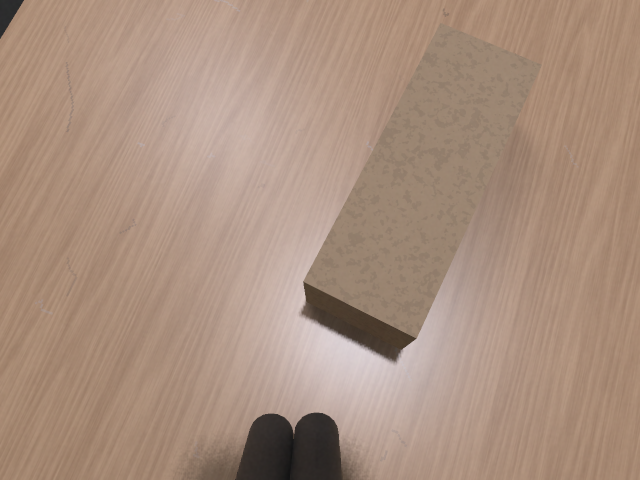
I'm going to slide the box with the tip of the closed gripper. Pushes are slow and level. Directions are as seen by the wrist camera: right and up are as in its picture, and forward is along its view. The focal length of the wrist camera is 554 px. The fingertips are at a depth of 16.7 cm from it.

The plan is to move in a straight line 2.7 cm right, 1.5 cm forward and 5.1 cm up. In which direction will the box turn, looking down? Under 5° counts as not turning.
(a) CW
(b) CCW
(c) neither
c

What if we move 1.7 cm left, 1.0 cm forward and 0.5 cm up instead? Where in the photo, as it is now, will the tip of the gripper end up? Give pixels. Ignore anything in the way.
(241, 421)
